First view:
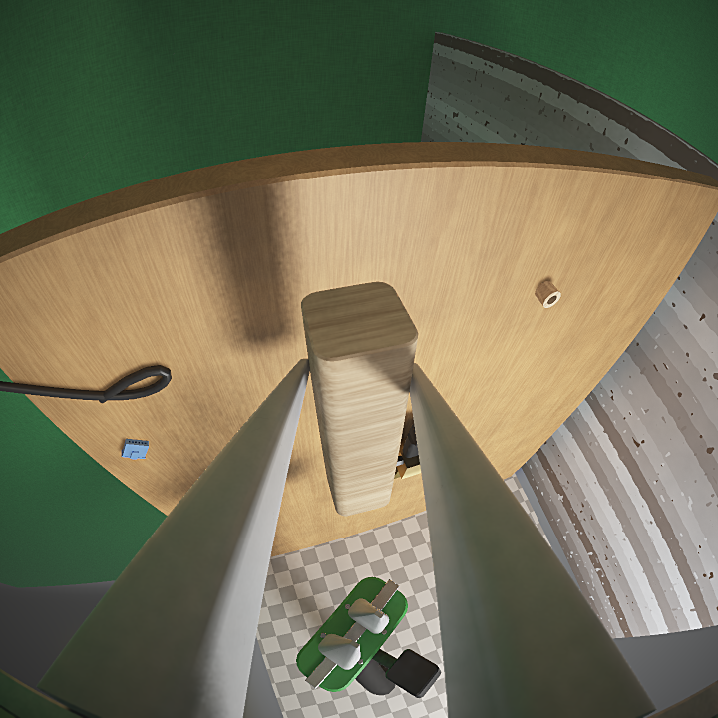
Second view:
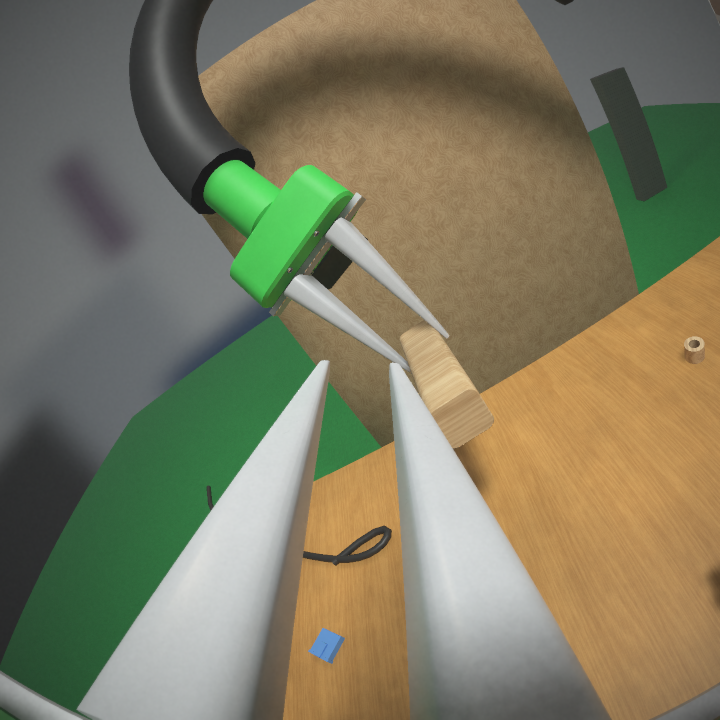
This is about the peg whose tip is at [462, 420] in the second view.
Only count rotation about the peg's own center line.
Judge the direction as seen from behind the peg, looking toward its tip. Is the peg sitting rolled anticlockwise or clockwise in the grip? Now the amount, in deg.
Anticlockwise, 17.2°
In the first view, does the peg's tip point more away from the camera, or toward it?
Away
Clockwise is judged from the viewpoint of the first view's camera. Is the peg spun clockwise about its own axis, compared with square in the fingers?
No
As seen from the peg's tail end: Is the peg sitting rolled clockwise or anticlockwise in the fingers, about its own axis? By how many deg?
Anticlockwise, 17.2°
